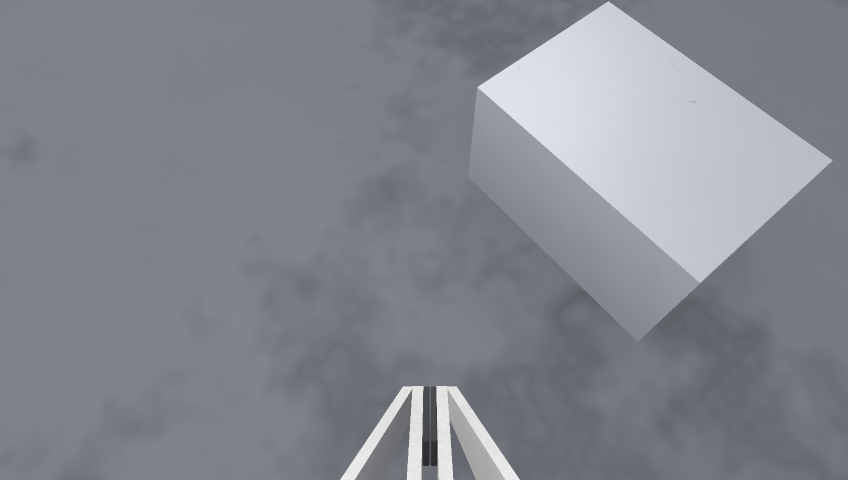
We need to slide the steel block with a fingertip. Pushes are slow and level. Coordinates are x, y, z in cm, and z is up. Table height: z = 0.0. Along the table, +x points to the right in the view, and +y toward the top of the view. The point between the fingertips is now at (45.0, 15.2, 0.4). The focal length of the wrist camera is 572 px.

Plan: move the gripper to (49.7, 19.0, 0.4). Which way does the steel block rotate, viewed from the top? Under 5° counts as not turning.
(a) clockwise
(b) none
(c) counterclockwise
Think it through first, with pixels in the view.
The push goes from (429, 398) to (661, 207).
In the view, it goes mostly right.
The center of mass is at (622, 169). Projected to the push's height, it's at (609, 196).
The push's line passes below the center of mass.
Pushing right, below the center of mass, turns it counterclockwise.
Answer: c
